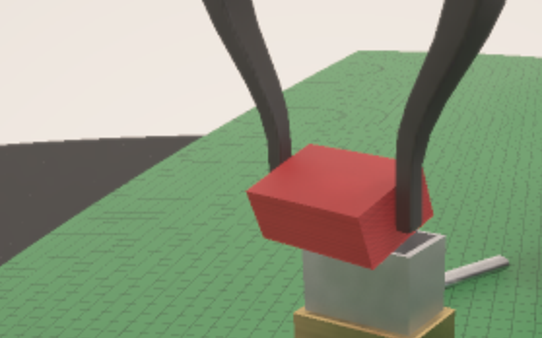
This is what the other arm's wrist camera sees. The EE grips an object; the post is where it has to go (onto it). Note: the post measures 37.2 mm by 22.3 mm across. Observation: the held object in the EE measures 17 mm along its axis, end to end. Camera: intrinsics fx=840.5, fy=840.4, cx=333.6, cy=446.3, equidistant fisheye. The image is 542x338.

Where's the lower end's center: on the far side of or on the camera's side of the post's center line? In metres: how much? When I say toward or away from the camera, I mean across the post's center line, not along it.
0.0154 m to the camera's side
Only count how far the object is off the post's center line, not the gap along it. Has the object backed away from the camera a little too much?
No
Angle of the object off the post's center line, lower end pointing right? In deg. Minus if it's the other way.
13
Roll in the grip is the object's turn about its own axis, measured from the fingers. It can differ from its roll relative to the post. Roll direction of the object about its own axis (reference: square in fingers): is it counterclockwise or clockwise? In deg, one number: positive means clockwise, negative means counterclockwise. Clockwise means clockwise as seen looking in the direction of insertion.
0
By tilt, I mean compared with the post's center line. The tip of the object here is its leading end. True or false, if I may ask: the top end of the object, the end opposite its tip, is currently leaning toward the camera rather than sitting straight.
True
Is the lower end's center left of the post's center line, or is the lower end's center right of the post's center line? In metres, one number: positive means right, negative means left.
-0.0077
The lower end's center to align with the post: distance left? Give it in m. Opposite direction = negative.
-0.0077
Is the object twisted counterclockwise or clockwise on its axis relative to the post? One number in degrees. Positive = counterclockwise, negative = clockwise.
-10
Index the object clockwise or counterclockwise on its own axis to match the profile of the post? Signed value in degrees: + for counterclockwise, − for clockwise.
10
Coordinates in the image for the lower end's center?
[346, 227]
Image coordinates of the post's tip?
[373, 235]
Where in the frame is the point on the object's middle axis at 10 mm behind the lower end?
[337, 197]
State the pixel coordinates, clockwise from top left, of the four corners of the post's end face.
[301, 236], [342, 216], [445, 235], [409, 257]
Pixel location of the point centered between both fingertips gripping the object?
[341, 214]
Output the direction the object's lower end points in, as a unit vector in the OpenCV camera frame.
[0.25, 0.66, 0.71]
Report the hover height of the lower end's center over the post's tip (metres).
0.0080
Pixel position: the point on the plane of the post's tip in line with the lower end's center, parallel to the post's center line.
[347, 253]
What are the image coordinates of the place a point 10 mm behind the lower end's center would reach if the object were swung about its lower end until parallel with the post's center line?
[345, 193]
